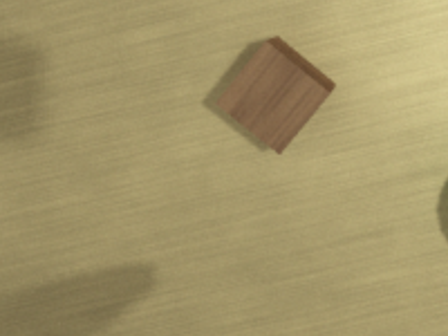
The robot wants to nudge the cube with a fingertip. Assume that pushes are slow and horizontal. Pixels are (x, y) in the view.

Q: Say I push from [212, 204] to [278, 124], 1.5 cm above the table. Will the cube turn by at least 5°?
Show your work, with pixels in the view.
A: In the view, it goes mostly up.
The center of mass is at [278, 93].
The push's line passes right of the center of mass.
Pushing up, right of the center of mass, turns it counterclockwise.
Answer: Yes.
